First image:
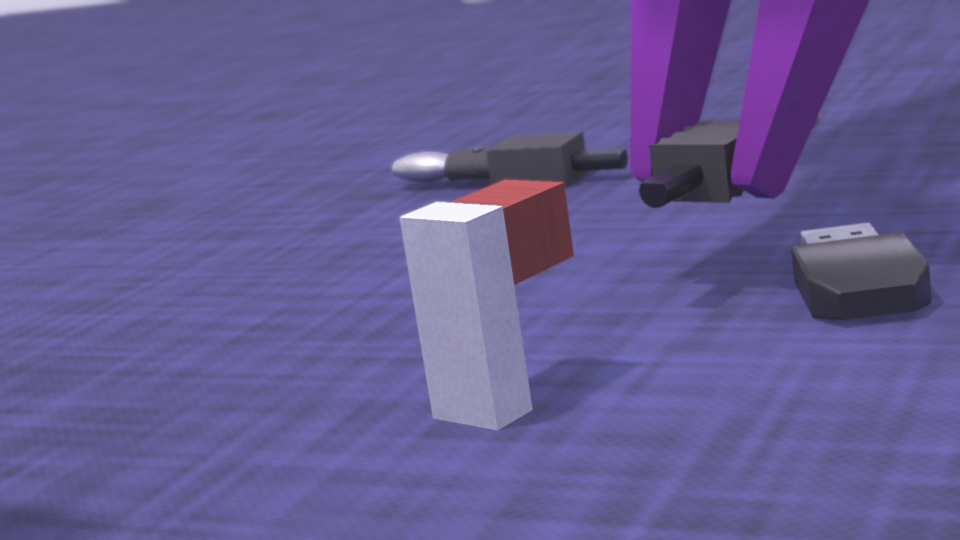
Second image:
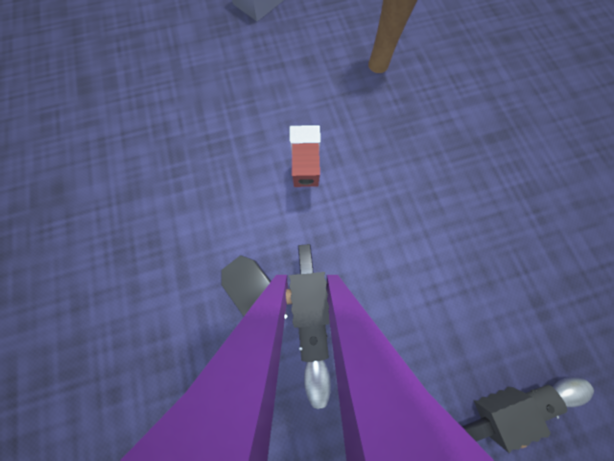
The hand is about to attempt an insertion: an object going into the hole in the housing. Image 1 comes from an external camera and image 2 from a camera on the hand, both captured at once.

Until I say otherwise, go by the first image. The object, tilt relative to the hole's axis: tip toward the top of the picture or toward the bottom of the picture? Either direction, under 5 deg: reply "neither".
neither
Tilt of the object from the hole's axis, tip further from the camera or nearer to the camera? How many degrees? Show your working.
Tip at x=652, y=192
20 mm back along its center line: x=711, y=161
If it were straight, that would be at x=719, y=161
The difference has a component of 6.4 px further from the camera
At about 4.83 px/mm, that's 6.4 / 4.83 = 1.3 mm
Its rear end leans asin(1.3 / 20) = 4° that way, so its tip points nearer to the camera
Answer: nearer, 4 deg
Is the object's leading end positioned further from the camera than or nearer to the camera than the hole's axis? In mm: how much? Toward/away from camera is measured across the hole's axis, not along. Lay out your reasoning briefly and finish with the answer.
The first image: tip at x=652, y=192, hole at x=539, y=217
The second image: tip at x=304, y=245, hole at x=306, y=181
Let g be the gap along the axis, d the offset away from the first image's camera, and s the offset downward in the first image
s ≈ 3.8 mm
In the first image it looks 18.3 mm out along the axis: 0.67 g - 0.74 d + 0.01 s = 18.3
In the second image it looks 25.9 mm out along the axis: 0.9 g + 0.17 d + 0.4 s = 25.9
Solving: g = 27.1 mm, d = -0.1 mm
Answer: nearer, 0.1 mm
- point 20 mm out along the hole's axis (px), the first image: x=617, y=182
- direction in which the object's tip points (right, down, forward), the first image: [-0.59, 0.30, -0.75]
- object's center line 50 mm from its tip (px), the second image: x=317, y=379
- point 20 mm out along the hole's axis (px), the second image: x=307, y=226
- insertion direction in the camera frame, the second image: [-0.03, -0.97, 0.23]
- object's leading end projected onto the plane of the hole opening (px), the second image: x=302, y=185
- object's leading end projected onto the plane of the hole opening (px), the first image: x=550, y=240
